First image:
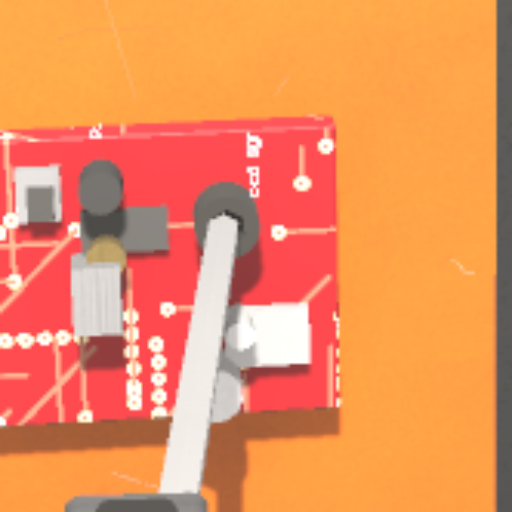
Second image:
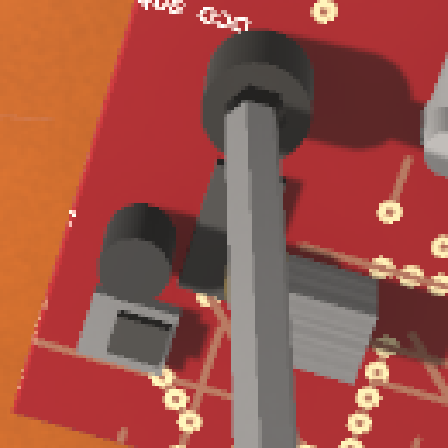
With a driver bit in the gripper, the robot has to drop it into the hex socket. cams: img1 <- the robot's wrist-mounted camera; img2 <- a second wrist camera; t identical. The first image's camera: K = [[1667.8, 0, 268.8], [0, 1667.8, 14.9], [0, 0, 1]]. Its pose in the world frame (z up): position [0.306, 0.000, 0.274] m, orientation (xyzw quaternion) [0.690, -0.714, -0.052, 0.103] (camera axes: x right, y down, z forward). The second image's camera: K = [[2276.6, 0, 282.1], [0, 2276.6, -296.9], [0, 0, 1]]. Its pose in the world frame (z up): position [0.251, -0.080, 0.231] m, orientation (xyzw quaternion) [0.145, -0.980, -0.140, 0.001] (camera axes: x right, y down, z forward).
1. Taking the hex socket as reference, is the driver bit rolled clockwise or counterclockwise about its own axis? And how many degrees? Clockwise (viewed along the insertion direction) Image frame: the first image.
2° clockwise
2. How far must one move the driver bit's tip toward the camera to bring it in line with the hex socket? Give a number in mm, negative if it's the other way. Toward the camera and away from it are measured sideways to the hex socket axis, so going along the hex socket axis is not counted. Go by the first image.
-0.2
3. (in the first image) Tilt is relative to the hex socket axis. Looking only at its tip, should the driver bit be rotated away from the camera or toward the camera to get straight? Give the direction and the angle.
Away from the camera, 6°
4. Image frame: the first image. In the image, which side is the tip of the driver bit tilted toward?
Right
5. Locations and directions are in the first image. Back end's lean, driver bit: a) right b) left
b
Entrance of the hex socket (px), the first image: (227, 228)
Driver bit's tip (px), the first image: (223, 228)
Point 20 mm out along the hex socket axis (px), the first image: (237, 290)
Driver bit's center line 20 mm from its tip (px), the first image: (210, 311)
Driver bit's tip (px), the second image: (251, 121)
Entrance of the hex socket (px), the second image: (256, 113)
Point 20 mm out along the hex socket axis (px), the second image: (240, 256)
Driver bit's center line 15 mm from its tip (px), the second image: (257, 256)
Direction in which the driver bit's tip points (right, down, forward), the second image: [-0.04, -0.42, 0.91]
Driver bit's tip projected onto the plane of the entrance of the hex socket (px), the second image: (251, 118)
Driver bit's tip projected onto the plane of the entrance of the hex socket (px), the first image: (223, 226)
